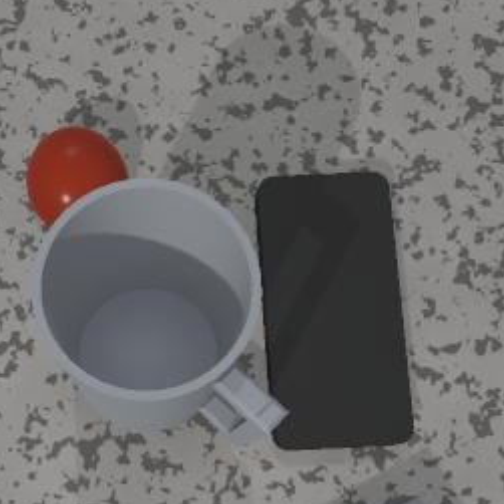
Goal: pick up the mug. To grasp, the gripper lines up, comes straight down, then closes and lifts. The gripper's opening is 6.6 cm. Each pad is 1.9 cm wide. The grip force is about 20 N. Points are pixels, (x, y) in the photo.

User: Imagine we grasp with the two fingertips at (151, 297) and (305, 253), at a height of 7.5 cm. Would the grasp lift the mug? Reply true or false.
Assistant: true
